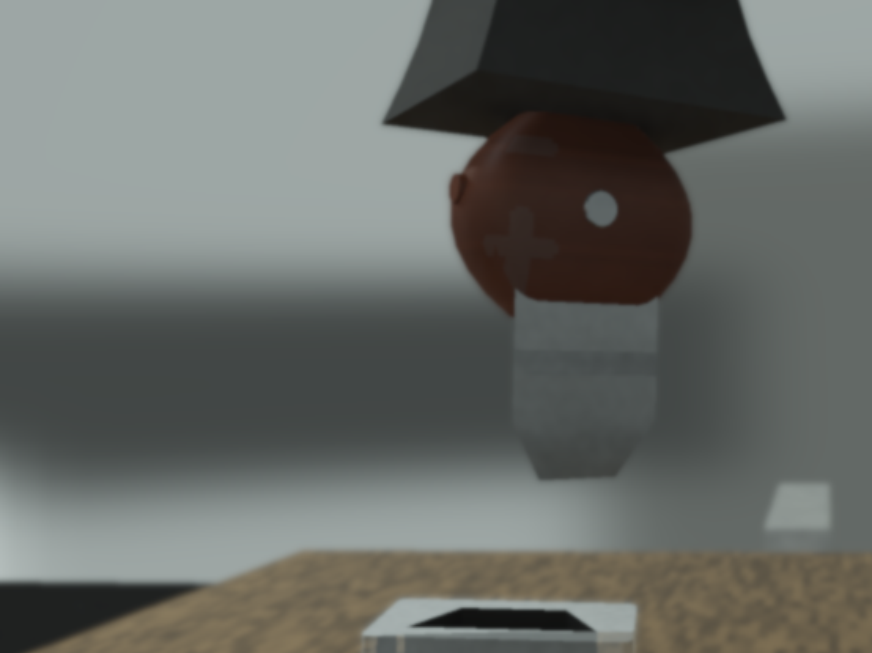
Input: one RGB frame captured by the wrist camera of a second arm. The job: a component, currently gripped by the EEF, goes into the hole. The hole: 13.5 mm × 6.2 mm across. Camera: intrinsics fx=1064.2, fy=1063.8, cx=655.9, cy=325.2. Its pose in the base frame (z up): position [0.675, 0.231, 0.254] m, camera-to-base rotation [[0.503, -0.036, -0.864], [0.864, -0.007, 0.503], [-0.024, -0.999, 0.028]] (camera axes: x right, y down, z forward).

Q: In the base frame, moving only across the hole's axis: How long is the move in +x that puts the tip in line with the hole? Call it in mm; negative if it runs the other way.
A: 0.0

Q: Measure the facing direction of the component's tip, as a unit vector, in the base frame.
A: [-0.03, -0.04, -1.00]

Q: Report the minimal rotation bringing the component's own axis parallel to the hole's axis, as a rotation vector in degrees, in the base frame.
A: [0, 0, 0]

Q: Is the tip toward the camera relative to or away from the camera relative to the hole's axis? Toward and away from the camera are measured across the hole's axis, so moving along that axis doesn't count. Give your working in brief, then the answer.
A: Tip at x=569, y=476, hole at x=507, y=618
Gap along the axis ≈ 10.1 mm
Pushed straight in, it lands at x=566, y=612
Its miss has a component of 6.4 px away from the camera
Scale that way ≈ 3.31 px/mm
Offset = 6.4 / 3.31 = 1.9 mm
Answer: away

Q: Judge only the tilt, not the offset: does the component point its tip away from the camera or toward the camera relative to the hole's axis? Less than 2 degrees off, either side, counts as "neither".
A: neither

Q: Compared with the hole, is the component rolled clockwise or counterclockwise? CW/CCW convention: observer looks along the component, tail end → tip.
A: counterclockwise

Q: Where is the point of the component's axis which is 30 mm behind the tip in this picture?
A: x=578, y=81

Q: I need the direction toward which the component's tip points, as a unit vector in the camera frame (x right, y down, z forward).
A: [-0.02, 1.00, -0.02]

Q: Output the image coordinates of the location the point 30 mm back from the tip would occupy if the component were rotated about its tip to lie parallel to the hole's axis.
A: x=578, y=81
